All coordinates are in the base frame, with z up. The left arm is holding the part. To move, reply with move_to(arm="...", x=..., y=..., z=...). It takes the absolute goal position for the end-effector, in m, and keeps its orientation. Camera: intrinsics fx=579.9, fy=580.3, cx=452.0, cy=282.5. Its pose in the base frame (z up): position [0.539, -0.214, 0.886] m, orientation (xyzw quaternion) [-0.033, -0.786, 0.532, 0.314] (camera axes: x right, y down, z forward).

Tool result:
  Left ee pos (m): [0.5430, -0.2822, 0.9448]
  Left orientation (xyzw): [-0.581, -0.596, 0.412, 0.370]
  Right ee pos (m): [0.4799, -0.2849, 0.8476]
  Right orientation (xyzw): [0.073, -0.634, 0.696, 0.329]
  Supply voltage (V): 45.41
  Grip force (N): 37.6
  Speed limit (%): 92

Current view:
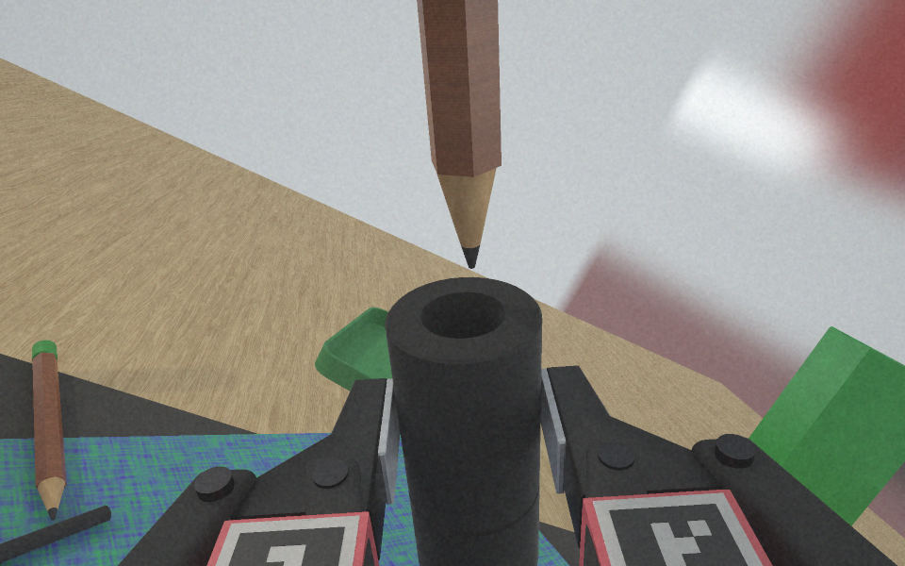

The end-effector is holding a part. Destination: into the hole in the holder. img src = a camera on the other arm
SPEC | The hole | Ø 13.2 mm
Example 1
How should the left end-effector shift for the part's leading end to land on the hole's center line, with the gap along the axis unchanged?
move_to(arm="left", x=0.5458, y=-0.2786, z=0.9429)
